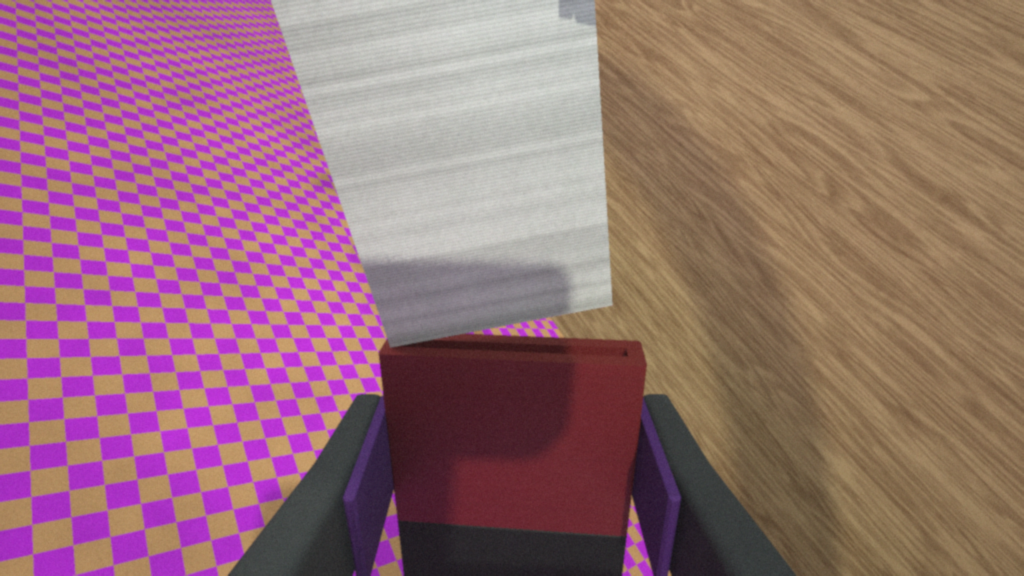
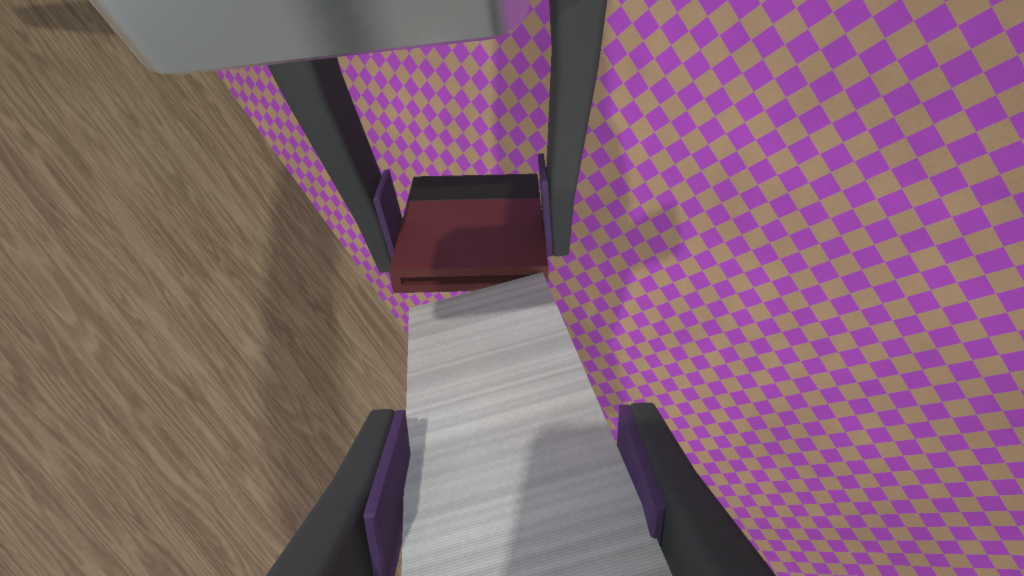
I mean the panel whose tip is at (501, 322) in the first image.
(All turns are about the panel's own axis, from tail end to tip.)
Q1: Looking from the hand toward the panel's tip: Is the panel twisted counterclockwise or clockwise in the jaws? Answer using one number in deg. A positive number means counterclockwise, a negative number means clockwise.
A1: 12
